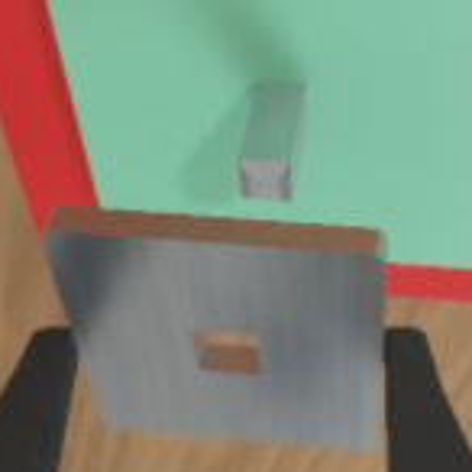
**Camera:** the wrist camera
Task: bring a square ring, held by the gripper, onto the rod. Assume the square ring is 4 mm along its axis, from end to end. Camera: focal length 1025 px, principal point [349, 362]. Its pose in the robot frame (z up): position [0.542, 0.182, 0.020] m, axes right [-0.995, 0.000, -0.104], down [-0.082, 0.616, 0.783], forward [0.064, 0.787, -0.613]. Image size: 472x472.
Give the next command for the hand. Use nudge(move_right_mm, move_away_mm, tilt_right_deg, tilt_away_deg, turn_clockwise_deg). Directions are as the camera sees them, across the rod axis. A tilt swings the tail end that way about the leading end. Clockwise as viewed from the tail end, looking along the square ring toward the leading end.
nudge(0.0, 0.0, 0, 0, 0)
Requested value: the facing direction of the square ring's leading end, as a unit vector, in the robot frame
[0.00, 0.00, -1.00]
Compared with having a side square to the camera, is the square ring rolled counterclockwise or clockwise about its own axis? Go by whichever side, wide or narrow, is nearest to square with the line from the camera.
counterclockwise
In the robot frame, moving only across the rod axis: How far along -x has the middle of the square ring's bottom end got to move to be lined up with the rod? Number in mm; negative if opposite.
0.0
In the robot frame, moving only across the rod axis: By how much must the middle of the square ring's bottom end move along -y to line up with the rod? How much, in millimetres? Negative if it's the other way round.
0.0
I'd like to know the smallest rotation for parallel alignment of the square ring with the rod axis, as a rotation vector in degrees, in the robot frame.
[0, 0, 0]
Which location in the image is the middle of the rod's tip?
[264, 188]
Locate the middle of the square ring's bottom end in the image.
[232, 325]
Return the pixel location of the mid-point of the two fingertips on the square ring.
[231, 337]
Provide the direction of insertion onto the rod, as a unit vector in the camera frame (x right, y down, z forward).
[0.10, -0.78, 0.61]
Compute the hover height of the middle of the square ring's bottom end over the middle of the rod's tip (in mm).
24.4
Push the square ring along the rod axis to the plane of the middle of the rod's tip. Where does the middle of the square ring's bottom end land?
[263, 188]
